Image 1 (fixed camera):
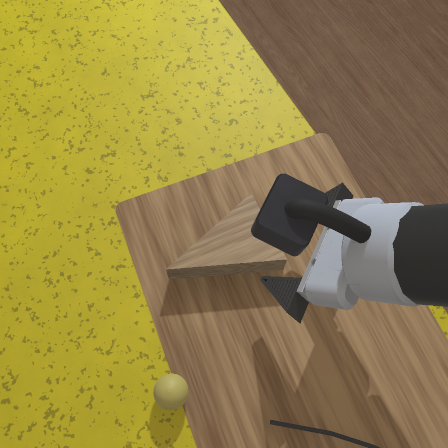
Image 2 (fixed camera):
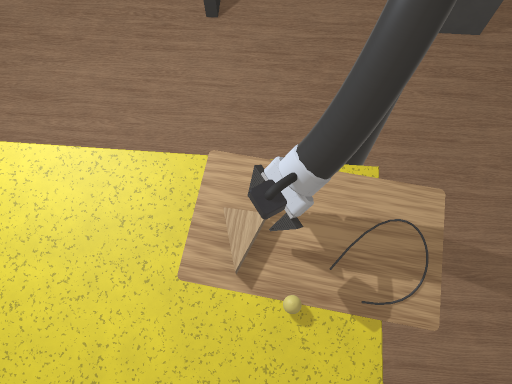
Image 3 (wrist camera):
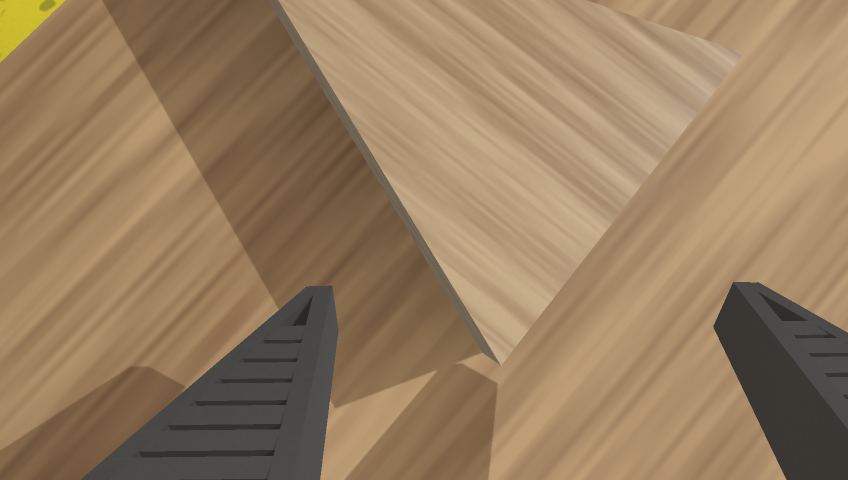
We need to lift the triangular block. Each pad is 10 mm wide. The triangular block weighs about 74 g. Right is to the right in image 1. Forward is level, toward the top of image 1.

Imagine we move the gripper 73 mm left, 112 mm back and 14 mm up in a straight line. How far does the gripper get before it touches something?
All the way
